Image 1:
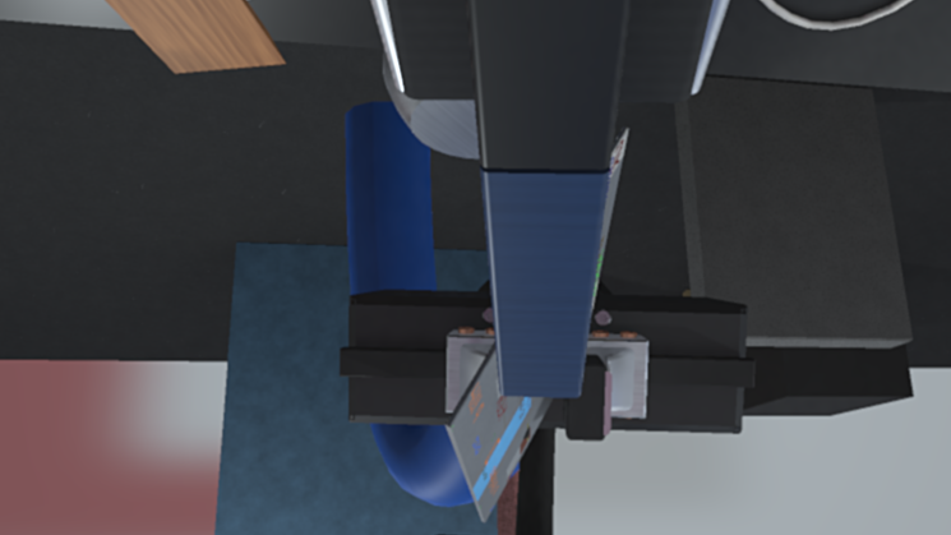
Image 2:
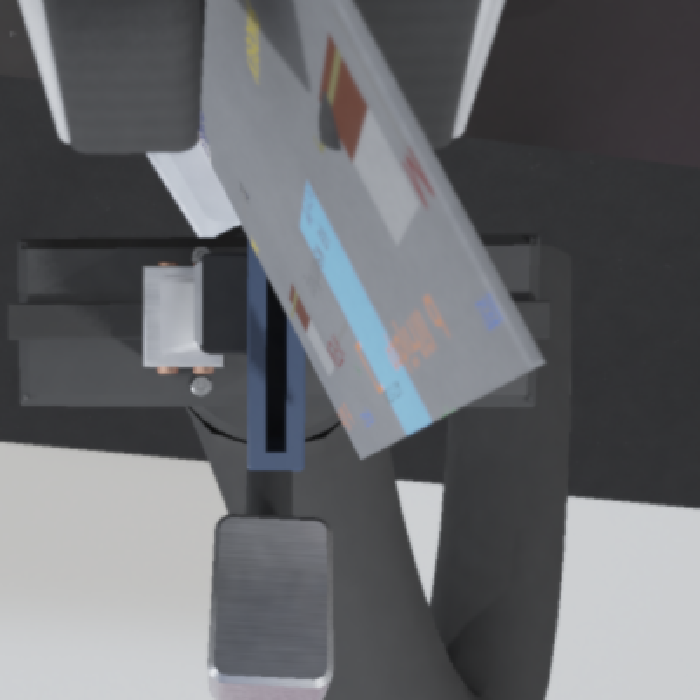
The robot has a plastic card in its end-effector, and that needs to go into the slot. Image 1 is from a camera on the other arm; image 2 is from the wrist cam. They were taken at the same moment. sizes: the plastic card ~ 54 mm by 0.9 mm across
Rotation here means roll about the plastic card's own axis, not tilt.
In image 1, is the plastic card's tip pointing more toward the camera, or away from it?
Toward
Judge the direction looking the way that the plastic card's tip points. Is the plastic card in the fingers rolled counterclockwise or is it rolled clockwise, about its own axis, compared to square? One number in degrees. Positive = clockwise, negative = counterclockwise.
-27
